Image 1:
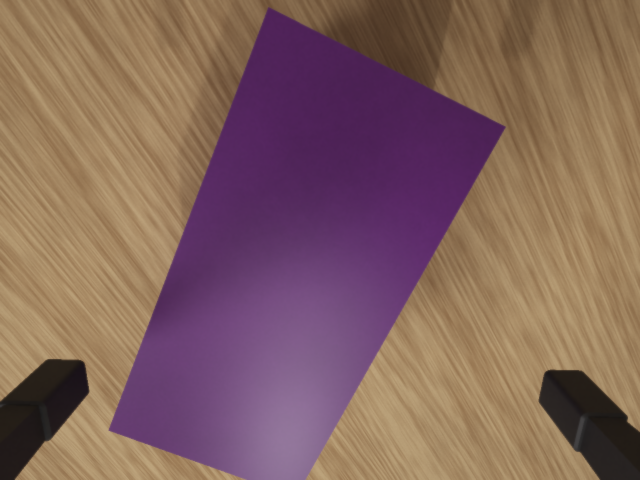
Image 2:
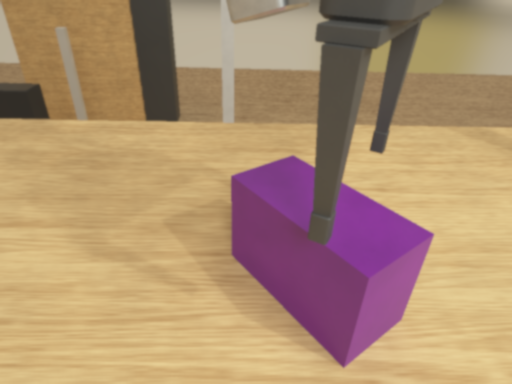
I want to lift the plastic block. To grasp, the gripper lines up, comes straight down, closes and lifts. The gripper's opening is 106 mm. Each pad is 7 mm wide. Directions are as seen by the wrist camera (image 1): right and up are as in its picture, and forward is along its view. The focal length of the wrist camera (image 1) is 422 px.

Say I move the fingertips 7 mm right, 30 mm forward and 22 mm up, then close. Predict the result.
It's held firmly, and lifts cleanly.

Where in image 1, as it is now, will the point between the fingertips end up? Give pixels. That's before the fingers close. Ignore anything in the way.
[338, 276]

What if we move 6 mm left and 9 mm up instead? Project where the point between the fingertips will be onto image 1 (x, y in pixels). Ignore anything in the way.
[291, 345]

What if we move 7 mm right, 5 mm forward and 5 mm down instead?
[342, 393]
